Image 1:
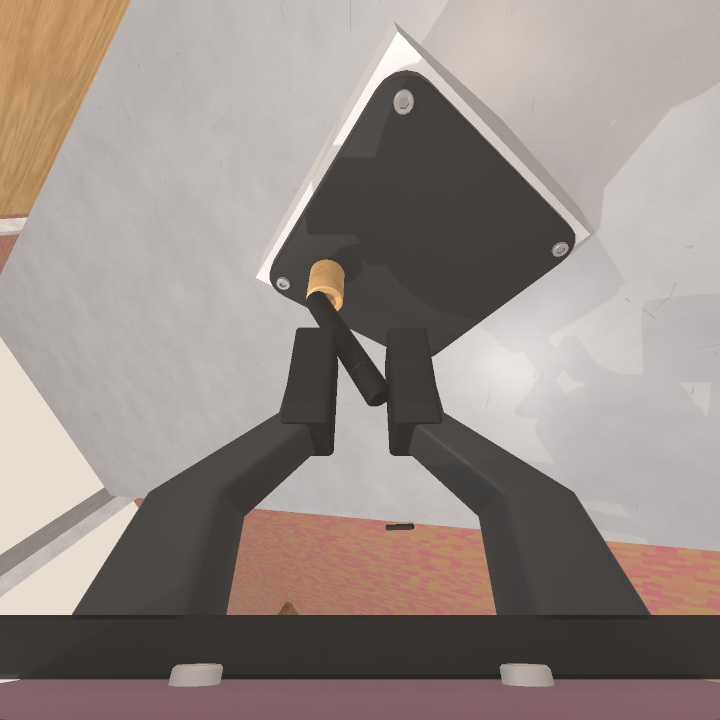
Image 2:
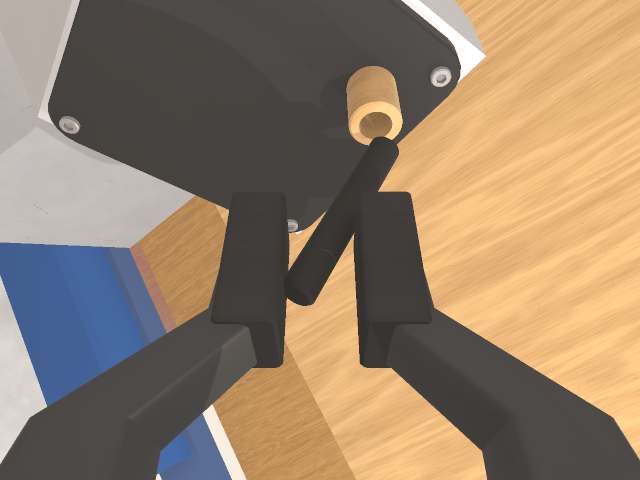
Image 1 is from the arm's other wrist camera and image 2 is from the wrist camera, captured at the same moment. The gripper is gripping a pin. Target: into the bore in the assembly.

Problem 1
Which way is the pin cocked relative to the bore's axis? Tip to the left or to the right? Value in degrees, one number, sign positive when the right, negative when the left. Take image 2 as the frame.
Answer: 26
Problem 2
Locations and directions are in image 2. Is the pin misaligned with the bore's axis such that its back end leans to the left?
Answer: yes
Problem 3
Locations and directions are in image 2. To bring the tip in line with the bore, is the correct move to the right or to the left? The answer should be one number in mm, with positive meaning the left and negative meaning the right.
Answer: 1.4
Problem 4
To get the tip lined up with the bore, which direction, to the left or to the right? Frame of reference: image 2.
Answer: left
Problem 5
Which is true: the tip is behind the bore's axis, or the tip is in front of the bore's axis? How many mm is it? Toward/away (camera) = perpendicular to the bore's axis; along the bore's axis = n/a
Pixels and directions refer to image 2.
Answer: behind, 3.5 mm
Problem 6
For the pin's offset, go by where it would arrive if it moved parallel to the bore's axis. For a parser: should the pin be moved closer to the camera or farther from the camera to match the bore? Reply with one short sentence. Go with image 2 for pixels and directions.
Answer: It should be moved closer to the camera.
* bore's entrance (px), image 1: (324, 301)
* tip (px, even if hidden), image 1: (315, 299)
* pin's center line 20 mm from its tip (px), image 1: (345, 344)
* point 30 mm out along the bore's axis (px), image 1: (315, 385)
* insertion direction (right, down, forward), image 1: [0.00, -0.77, 0.63]
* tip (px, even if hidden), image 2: (385, 147)
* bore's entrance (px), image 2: (375, 125)
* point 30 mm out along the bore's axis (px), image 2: (389, 242)
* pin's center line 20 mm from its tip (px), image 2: (343, 216)
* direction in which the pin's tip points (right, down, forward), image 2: [0.45, -0.72, 0.53]
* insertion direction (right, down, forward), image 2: [0.00, -0.77, 0.63]
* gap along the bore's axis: 2.8 mm
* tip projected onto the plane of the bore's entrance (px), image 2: (384, 138)
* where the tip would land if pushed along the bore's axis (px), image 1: (316, 293)
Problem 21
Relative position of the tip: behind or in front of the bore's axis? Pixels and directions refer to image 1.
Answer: in front
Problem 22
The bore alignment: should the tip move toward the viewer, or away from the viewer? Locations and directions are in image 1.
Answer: away
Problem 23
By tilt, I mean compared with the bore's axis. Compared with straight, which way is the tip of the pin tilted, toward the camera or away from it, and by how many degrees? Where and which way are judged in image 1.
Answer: Away from the camera, 8°
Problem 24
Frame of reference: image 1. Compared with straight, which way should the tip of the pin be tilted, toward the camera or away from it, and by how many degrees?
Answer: Toward the camera, 8°
